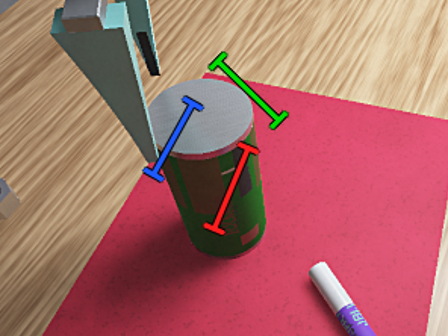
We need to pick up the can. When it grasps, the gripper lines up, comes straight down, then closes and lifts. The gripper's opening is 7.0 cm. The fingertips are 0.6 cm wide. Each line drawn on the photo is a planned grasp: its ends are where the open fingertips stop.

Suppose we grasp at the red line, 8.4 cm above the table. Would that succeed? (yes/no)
no
